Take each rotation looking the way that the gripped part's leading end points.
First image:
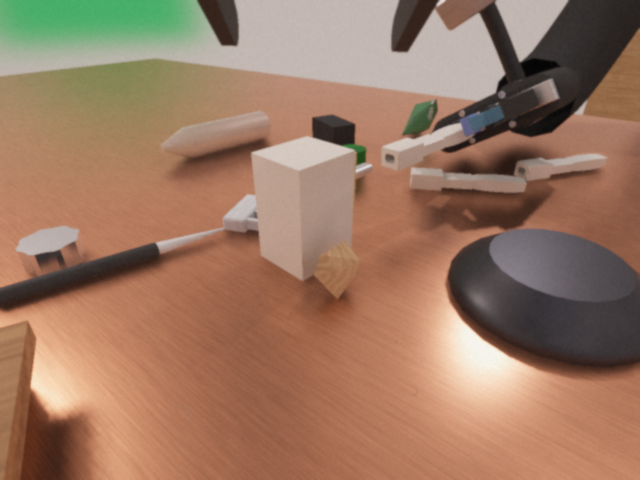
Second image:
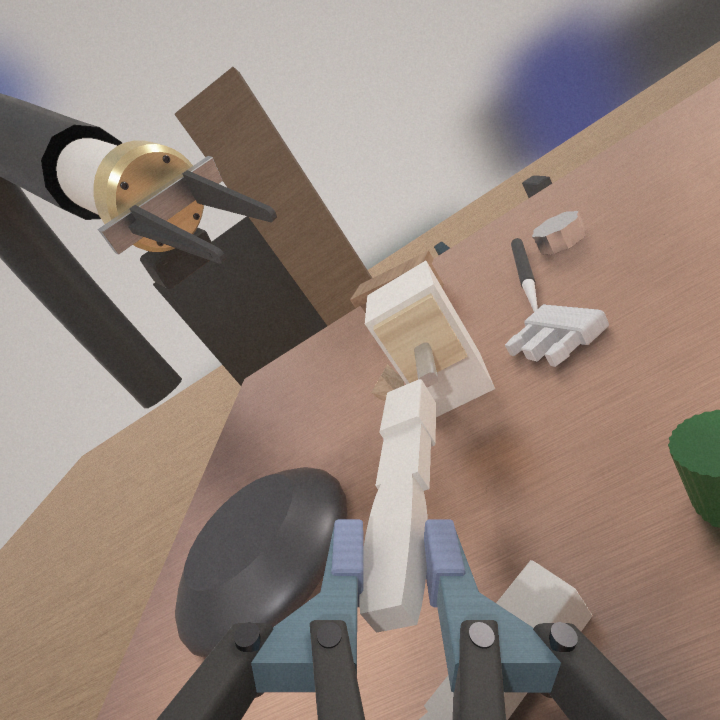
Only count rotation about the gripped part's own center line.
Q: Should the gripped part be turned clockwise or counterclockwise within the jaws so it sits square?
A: clockwise

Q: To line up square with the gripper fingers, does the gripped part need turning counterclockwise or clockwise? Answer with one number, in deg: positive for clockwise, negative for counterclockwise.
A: +31
